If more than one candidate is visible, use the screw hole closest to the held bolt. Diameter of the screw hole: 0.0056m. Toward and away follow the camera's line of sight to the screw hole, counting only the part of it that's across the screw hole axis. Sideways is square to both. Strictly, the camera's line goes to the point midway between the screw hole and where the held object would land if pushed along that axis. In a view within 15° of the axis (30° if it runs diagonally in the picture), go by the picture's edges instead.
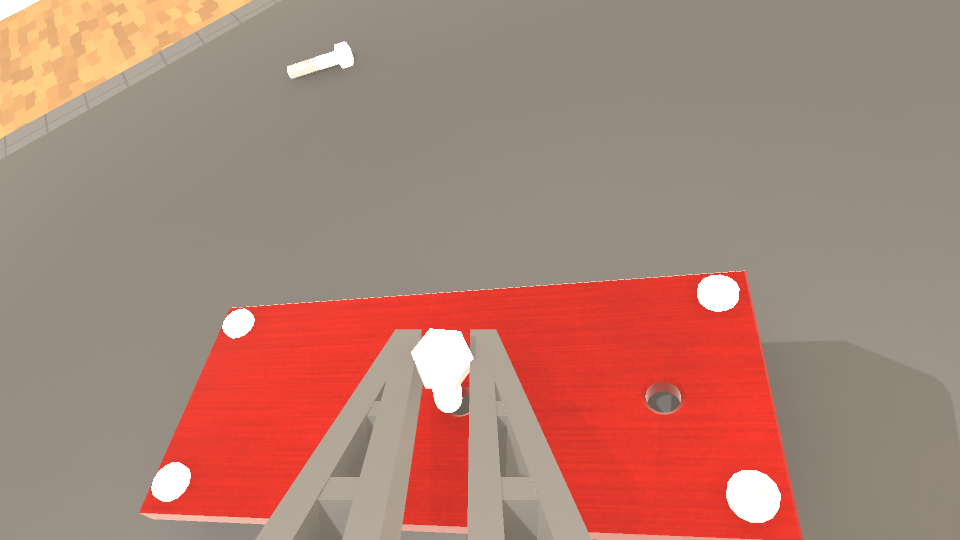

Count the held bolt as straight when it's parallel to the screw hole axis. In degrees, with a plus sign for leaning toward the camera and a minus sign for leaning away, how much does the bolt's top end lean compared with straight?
+19°
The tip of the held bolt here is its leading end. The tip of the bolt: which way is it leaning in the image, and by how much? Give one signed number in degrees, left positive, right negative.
7°
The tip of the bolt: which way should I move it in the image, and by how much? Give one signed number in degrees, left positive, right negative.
-7°
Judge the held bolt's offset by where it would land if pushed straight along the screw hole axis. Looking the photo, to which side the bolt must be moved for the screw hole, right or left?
Right
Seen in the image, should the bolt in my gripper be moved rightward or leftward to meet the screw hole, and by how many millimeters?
Rightward, 1.9 mm
